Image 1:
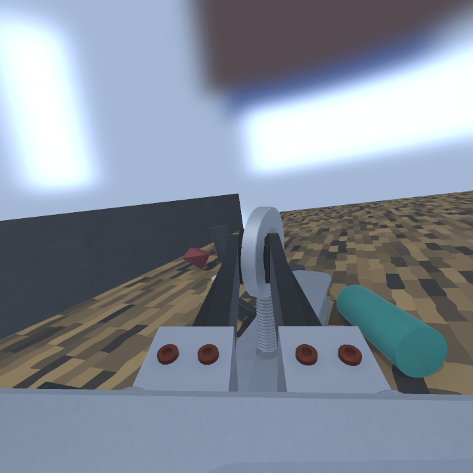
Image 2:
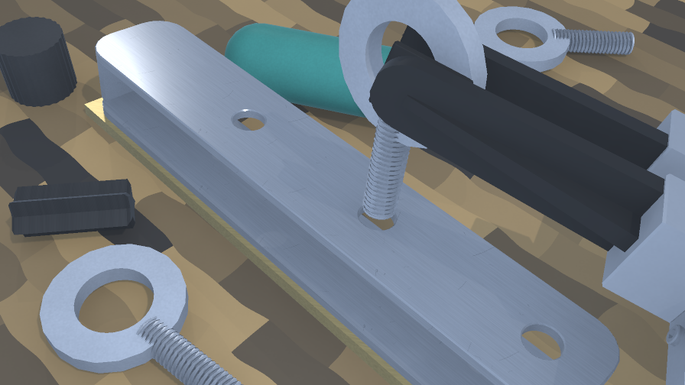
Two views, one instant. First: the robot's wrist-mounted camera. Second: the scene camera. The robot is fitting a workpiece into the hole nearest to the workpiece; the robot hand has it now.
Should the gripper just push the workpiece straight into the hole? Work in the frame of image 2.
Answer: Yes. It's lined up and straight, so guide it straight in.
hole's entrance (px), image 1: (266, 351)
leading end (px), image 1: (267, 346)
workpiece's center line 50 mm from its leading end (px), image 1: (265, 247)
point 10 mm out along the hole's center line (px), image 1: (266, 333)
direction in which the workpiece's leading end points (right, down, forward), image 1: [0.04, 0.98, 0.20]
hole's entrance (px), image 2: (377, 216)
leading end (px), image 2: (378, 208)
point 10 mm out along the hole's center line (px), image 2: (382, 190)
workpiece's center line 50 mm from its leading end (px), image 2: (409, 57)
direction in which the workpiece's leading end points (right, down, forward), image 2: [-0.11, 0.74, 0.67]
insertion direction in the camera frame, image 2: [-0.12, 0.73, 0.67]
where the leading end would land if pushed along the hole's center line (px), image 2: (377, 215)
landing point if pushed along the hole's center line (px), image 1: (267, 351)
